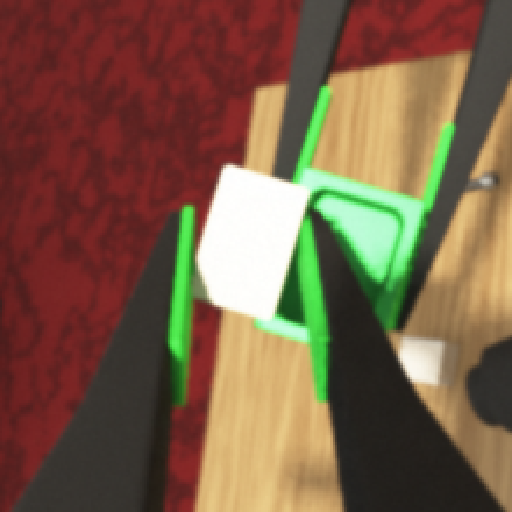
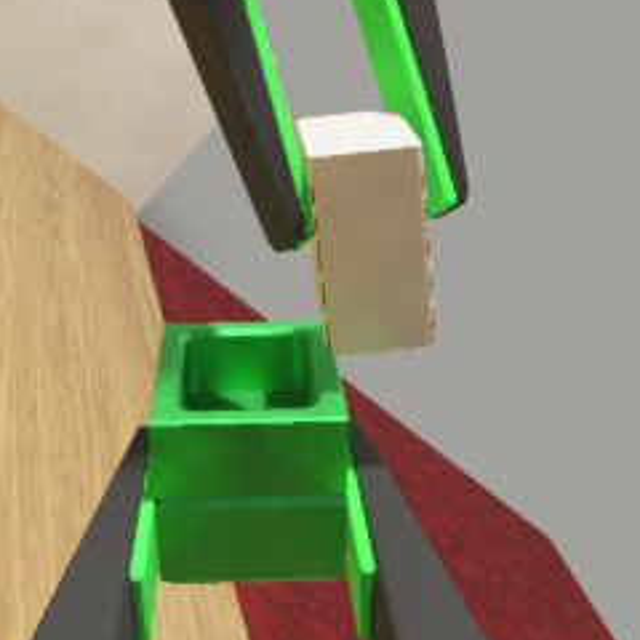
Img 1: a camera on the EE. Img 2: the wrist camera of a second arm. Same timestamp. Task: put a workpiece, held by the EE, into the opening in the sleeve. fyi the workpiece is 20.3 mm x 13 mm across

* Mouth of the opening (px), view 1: [340, 264]
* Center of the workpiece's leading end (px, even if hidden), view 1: [247, 247]
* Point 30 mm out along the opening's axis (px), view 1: [339, 255]
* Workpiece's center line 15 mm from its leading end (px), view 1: [247, 244]
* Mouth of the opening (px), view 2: [247, 365]
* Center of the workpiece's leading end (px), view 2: [372, 320]
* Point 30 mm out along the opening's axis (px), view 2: [242, 134]
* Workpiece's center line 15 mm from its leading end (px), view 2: [362, 208]
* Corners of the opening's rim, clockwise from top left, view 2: [185, 331], [307, 328], [319, 405], [177, 409]
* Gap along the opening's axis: 5.1 mm
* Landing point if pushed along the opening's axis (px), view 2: [371, 356]
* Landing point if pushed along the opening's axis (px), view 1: [250, 249]
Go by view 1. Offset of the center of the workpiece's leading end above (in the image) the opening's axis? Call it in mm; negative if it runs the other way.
2.7
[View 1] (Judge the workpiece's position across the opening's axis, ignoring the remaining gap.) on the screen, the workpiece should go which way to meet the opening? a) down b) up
a
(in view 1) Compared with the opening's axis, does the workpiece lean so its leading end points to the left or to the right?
Left
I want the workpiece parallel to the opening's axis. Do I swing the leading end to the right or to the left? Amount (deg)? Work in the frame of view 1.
5.8 deg right
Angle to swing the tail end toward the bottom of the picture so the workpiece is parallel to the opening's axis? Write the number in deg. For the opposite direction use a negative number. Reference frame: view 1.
-1.7
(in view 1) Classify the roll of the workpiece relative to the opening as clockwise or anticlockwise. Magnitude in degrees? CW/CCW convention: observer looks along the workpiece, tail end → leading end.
0.8 deg anticlockwise
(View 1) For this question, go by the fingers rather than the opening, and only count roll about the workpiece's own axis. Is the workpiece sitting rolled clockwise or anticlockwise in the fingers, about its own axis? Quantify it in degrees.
17.8 deg clockwise
